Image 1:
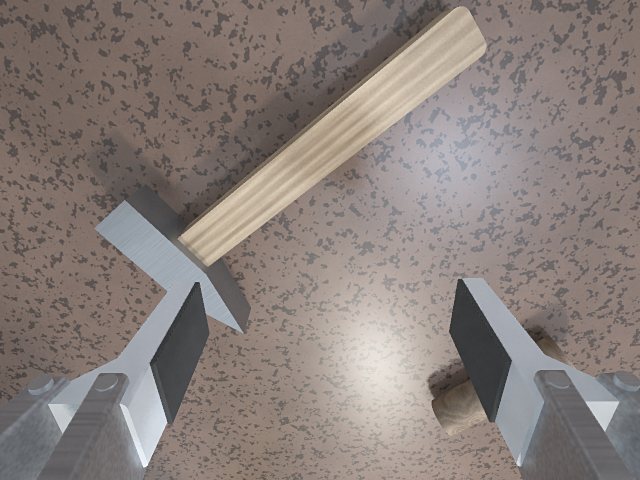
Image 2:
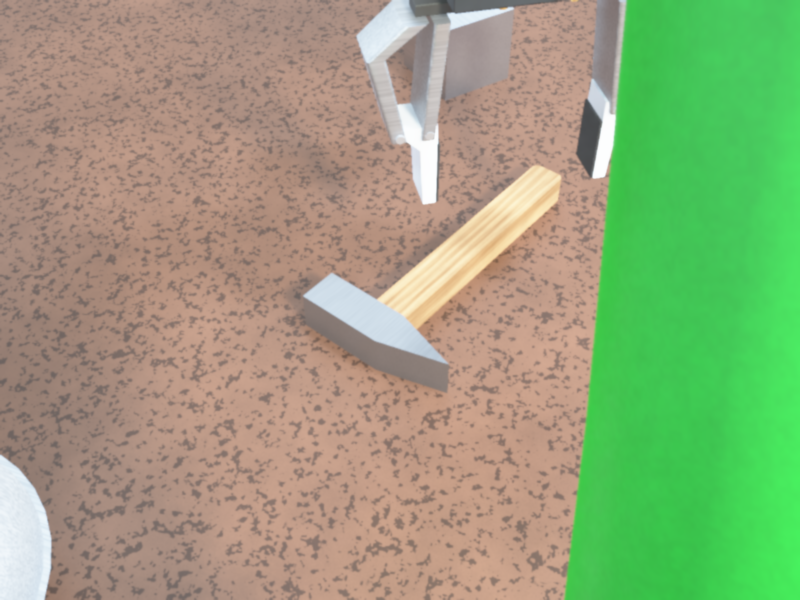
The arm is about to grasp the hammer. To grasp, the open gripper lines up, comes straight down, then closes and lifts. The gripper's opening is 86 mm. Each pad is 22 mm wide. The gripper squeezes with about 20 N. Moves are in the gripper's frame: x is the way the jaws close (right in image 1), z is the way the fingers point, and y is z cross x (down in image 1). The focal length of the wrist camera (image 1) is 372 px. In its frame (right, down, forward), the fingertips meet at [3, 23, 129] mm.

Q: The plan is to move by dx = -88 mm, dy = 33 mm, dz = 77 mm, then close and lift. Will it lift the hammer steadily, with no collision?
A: Yes

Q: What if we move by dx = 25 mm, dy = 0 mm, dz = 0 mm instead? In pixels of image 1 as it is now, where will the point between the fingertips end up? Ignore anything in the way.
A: [400, 306]

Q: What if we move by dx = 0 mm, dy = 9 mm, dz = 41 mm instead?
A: [327, 269]
